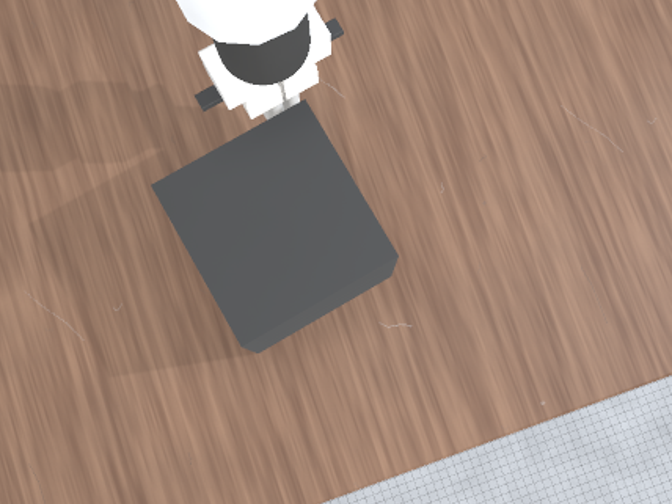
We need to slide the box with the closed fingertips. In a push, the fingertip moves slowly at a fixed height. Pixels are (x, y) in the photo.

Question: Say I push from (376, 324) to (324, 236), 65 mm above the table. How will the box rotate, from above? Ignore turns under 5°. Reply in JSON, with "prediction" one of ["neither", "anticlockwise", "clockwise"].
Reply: {"prediction": "anticlockwise"}

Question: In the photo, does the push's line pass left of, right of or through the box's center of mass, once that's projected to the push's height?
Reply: Right of it

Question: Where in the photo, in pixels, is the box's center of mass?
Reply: (280, 234)

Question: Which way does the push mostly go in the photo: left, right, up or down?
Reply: up
